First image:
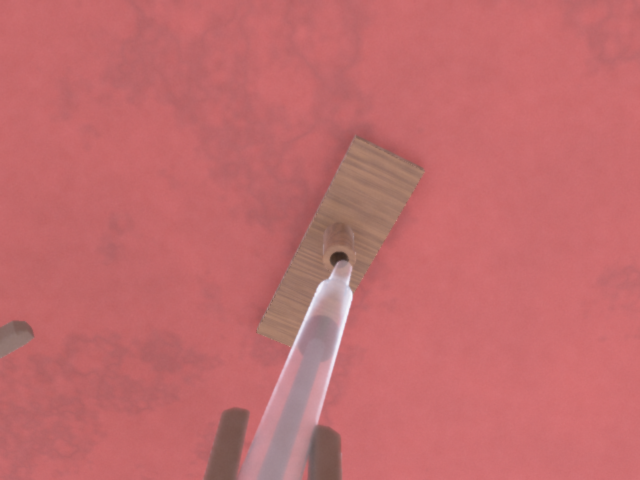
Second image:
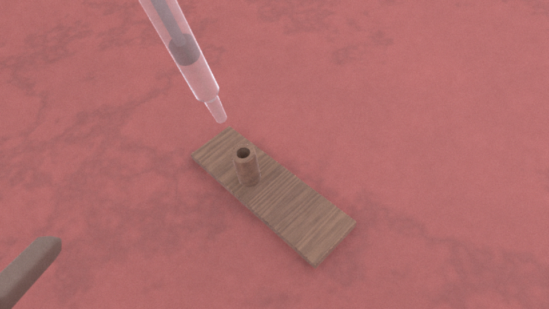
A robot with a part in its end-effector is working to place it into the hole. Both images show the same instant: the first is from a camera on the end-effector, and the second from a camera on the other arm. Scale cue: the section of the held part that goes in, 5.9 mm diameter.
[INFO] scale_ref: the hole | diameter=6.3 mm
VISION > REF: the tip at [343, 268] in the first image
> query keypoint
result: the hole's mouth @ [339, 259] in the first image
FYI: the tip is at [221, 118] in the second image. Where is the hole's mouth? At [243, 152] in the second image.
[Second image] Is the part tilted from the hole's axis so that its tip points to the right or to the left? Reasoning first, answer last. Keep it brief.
Tip at [221, 118]
50 mm back along its center line: [168, 19]
If it were straight, that would be at [187, 3]
The difference has a component of 21.8 px to the left
At about 3.37 px/mm, that's 21.8 / 3.37 = 6.5 mm
Its back end leans asin(6.5 / 50) = 7° that way, so its tip points to the right
Answer: Right
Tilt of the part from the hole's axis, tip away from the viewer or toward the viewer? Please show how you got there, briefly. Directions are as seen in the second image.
If it were straight, the part would be seen about 46° from end-on
It's seen about 41° from end-on
Its back end leans 46 - 41 = 5° toward the viewer, so its tip points away from the viewer
Answer: Away
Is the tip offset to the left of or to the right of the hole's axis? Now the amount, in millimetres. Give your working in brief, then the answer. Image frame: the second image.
Tip at [221, 118], hole at [243, 152]
Gap along the axis ≈ 19.2 mm
Pushed straight in, it lands at [230, 148]
Its miss has a component of 11.1 px to the left
Scale that way ≈ 2.24 px/mm
Offset = 11.1 / 2.24 = 5.0 mm
Answer: 5.0 mm left
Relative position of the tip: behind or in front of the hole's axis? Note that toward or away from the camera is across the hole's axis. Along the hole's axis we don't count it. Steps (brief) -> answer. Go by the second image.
The second image: tip at [221, 118], hole at [243, 152]
The first image: tip at [343, 268], hole at [339, 259]
Let g be the gap along the axis, d the offset away from the second image's camera, and s the offset to the right in the second image
s ≈ -4.9 mm
In the second image it looks 15.9 mm out along the axis: 0.65 g + 0.76 d + 0.02 s = 15.9
In the first image it looks 2.4 mm out along the axis: 0.44 g - 0.5 d + 0.75 s = 2.4
Solving: g = 19.1 mm, d = 4.7 mm
Answer: Behind
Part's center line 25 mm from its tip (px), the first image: [329, 309]
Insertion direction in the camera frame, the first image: [0.02, -0.41, 0.91]
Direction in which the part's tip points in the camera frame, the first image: [0.18, -0.37, 0.91]
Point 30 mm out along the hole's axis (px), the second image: [230, 103]
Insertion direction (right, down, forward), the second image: [0.10, 0.62, 0.78]
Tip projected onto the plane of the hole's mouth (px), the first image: [342, 241]
